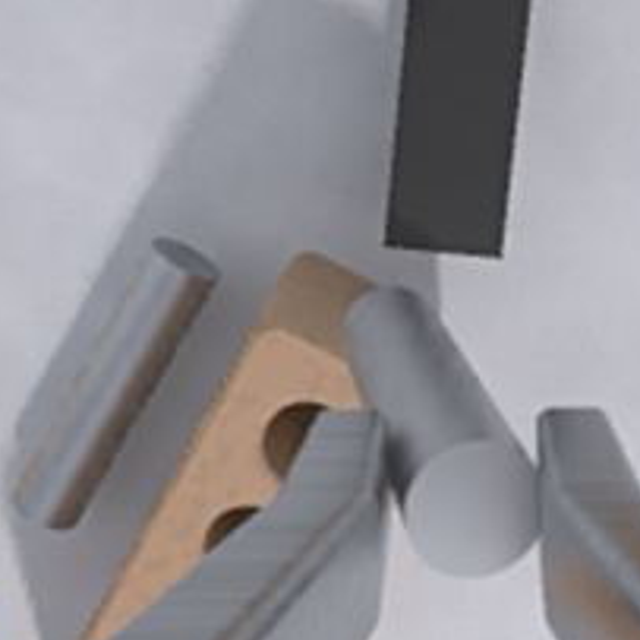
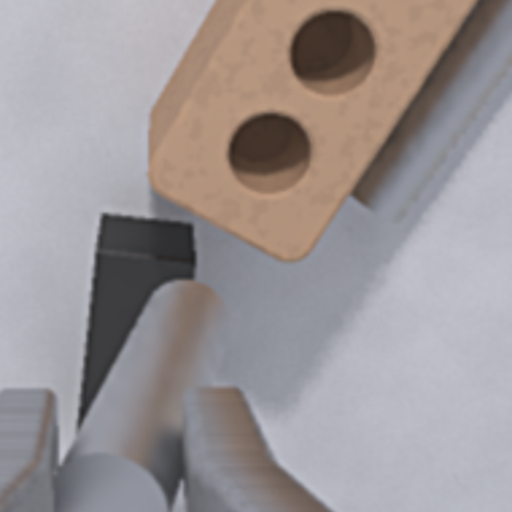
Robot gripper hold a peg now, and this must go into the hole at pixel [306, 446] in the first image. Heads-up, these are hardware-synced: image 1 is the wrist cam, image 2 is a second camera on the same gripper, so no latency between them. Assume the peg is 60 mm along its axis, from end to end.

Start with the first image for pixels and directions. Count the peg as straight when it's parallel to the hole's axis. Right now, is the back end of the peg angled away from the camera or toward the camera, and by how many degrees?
Toward the camera, 2 degrees
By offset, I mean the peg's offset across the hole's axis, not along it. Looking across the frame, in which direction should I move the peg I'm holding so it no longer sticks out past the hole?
To the left.
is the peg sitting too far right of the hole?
yes
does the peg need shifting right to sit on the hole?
no
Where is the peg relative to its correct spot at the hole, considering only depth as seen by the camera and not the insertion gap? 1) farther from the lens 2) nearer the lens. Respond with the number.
2
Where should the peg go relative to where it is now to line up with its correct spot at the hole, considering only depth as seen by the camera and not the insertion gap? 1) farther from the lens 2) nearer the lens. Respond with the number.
1
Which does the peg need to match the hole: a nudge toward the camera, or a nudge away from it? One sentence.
It needs a nudge away from the camera.
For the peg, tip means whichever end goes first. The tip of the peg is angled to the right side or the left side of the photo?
It is angled to the left side.
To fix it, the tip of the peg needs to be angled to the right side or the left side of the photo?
It needs to be angled to the right side.
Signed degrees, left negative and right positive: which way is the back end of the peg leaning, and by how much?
+11°
